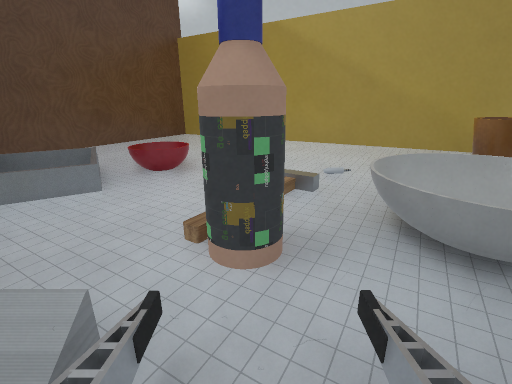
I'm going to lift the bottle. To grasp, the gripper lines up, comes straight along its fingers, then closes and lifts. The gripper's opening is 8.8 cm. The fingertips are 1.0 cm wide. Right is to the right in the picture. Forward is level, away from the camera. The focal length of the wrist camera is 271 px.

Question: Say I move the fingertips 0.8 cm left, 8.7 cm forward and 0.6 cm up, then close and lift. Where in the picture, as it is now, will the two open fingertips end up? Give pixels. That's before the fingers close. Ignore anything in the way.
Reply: [188, 214] and [306, 213]

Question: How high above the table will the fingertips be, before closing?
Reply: 3.4 cm

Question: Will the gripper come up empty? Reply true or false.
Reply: false
